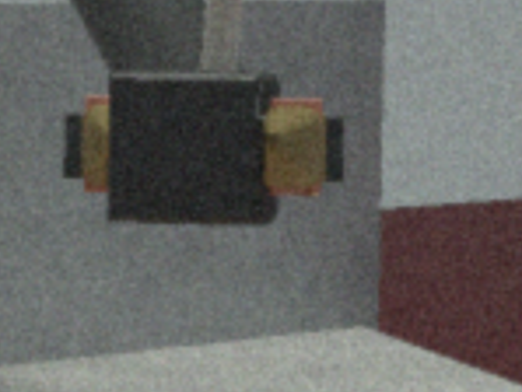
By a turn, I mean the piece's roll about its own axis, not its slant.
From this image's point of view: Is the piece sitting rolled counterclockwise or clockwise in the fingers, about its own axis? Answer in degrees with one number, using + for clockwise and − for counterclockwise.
0
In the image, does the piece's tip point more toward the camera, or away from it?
Toward
